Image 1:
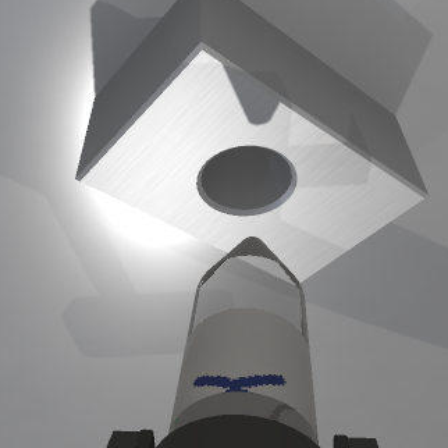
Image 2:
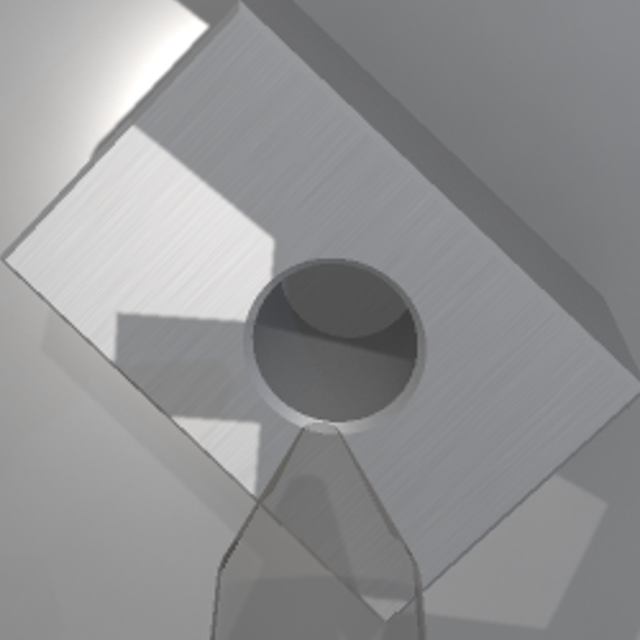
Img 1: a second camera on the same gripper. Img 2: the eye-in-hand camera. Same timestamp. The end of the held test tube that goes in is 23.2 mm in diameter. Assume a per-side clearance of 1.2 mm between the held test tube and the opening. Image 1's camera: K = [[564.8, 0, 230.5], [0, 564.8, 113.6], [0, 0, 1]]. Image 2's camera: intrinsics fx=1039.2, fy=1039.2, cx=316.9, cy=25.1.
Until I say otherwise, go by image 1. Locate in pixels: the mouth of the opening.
(246, 182)
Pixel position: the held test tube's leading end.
(252, 246)
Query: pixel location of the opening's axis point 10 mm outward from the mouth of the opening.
(249, 209)
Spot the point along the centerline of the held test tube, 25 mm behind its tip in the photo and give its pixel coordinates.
(249, 315)
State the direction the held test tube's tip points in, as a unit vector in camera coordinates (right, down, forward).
[0.06, -0.34, 0.94]
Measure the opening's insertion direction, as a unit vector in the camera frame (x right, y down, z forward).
[-0.04, -0.63, 0.77]
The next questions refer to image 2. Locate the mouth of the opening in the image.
(334, 347)
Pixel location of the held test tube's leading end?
(319, 438)
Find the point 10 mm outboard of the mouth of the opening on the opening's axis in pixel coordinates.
(328, 376)
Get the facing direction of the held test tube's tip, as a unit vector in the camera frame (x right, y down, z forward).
[0.01, -0.44, 0.90]
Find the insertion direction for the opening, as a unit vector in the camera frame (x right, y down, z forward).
[0.09, -0.12, 0.99]
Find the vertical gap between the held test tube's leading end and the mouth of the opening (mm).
23.7
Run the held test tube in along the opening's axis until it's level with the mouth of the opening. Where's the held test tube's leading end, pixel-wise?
(334, 359)
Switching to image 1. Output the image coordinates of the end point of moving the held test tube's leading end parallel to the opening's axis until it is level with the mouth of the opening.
(246, 177)
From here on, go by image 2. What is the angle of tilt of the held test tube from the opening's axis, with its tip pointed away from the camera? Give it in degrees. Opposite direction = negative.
-18
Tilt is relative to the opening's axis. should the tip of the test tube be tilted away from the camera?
yes
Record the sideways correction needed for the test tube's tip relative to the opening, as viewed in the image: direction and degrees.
Right, 8°
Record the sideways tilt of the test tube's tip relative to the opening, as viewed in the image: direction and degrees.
Left, 8°
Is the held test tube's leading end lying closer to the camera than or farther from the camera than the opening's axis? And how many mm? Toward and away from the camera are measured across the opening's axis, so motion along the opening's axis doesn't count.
2.0 mm farther
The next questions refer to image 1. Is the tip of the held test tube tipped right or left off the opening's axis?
right
